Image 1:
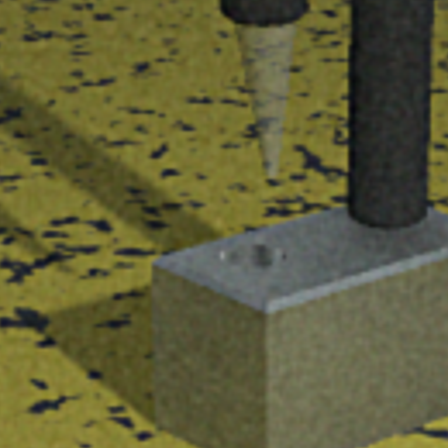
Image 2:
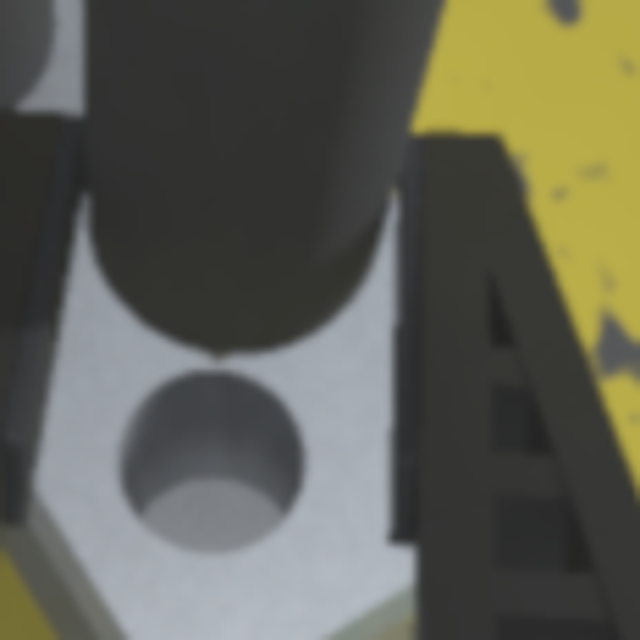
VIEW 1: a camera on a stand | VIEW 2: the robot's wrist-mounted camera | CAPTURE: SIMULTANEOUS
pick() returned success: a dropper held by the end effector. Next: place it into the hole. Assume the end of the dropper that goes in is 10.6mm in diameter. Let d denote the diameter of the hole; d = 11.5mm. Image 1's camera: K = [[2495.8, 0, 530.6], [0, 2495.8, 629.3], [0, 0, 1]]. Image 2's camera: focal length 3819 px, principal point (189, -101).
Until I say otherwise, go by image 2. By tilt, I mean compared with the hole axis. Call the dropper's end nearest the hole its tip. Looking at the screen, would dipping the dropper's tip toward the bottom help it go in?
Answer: Yes
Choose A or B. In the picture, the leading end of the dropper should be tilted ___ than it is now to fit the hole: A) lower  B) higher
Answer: A
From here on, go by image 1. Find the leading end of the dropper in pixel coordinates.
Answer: (270, 174)
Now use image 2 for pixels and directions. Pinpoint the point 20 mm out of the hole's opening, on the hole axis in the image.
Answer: (210, 374)
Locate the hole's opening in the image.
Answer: (211, 460)
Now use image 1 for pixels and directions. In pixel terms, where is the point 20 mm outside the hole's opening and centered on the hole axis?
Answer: (252, 146)
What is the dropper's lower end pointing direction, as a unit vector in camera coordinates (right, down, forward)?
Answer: [-0.02, 0.86, 0.51]
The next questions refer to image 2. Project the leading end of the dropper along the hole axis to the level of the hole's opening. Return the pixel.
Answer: (218, 410)
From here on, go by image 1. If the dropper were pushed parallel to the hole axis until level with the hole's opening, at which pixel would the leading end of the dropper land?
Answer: (270, 255)
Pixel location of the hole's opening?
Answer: (253, 255)
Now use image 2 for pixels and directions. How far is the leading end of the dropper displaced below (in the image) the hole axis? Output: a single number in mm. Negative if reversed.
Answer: -3
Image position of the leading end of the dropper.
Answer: (217, 344)
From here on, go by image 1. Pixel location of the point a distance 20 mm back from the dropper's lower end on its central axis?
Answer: (266, 63)
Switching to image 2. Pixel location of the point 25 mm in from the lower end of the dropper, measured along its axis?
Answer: (231, 231)
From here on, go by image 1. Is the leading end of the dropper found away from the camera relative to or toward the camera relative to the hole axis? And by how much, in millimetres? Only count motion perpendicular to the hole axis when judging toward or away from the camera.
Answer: 0 mm
